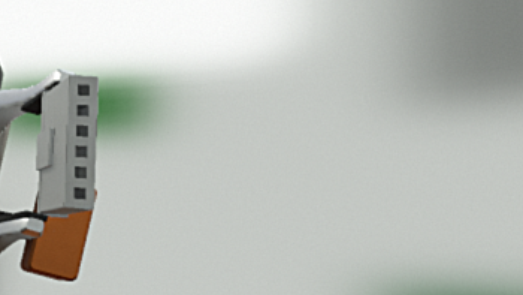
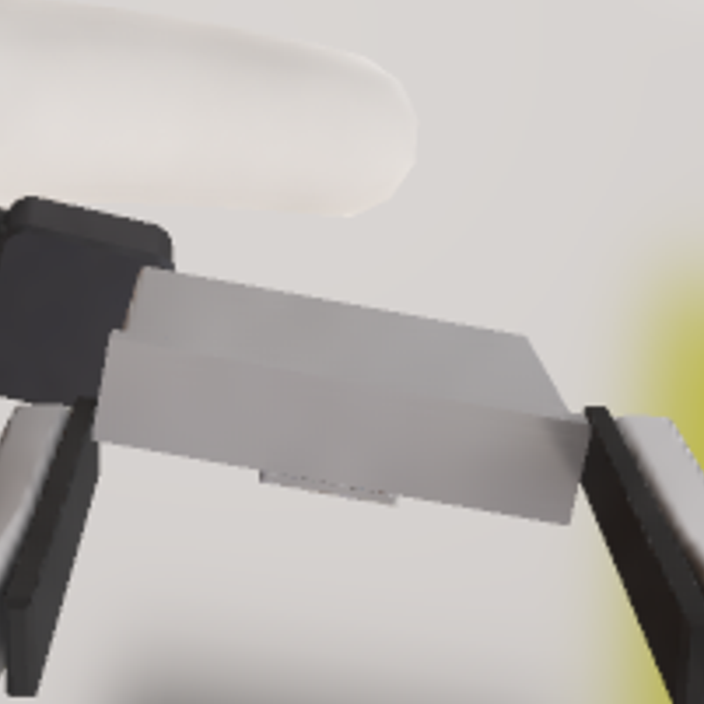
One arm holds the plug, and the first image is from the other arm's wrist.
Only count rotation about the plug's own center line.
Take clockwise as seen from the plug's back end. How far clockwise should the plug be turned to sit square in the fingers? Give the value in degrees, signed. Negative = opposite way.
-10
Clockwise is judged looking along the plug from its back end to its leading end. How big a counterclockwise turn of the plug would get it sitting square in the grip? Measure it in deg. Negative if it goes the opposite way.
10
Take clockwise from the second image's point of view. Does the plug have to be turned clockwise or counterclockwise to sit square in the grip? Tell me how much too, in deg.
10° counterclockwise
